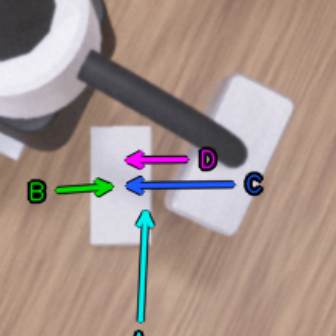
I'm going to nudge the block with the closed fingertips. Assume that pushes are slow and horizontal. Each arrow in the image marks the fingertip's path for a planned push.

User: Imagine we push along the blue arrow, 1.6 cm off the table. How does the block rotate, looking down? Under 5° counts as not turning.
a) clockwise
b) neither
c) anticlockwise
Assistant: b
